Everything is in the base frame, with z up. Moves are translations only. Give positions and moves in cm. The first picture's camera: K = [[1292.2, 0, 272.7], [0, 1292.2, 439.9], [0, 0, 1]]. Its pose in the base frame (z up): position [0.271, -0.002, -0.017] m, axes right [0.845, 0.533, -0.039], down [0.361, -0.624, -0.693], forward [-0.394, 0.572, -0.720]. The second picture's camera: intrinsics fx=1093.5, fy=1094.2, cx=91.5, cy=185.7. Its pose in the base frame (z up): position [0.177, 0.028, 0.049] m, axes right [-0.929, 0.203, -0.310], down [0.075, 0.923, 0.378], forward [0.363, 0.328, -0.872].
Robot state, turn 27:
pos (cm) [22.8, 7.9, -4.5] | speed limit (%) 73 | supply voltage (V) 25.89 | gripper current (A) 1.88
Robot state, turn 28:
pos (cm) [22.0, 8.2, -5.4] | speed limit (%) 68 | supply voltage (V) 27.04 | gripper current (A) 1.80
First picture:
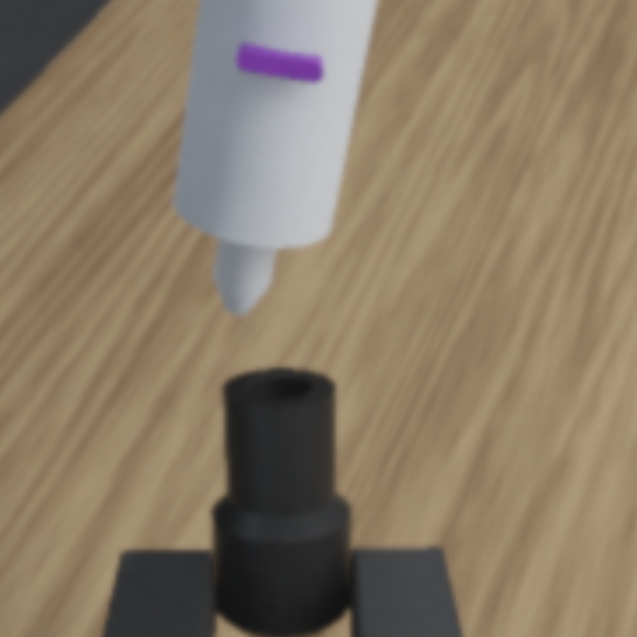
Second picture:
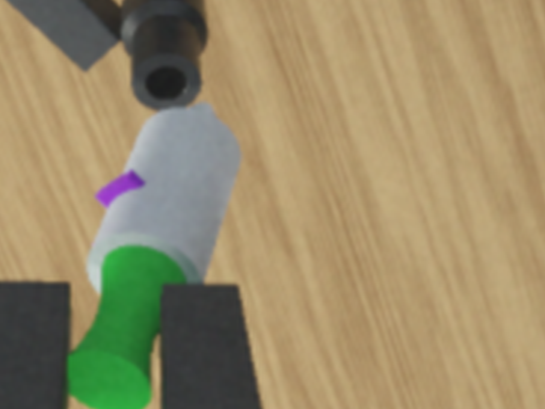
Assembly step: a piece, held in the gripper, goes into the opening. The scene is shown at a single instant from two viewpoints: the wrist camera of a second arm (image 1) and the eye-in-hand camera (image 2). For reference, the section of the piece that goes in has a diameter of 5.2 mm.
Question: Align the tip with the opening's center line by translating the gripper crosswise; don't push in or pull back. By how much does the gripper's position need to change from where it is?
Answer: [0.5, -0.1, 0.1]
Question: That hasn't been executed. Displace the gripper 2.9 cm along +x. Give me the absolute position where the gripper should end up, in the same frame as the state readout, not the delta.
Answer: [24.9, 8.2, -5.4]
